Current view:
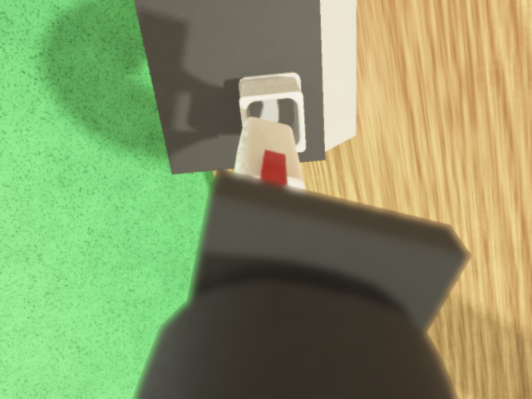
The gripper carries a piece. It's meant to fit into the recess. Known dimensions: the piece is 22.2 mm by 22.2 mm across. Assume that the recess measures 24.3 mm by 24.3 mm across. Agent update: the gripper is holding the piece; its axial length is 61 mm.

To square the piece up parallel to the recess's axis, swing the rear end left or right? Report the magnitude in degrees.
0.0 degrees
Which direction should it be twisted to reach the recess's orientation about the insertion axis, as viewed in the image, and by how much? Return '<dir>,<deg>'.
counterclockwise,19.2
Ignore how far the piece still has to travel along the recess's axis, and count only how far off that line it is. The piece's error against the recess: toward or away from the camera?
Away
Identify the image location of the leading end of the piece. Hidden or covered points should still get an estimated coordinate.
[264, 143]
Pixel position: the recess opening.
[273, 125]
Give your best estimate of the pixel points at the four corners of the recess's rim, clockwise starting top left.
[244, 102], [297, 97], [300, 147], [250, 152]
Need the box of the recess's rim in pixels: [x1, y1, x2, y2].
[244, 97, 300, 152]
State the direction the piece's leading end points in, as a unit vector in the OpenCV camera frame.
[-0.01, -0.45, 0.89]
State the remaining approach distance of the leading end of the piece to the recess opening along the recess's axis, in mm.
11.7 mm
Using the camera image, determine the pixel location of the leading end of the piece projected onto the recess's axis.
[274, 133]
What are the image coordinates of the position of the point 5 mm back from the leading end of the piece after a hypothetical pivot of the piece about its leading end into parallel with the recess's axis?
[264, 147]
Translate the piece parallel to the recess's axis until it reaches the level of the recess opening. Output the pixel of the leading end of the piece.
[264, 135]
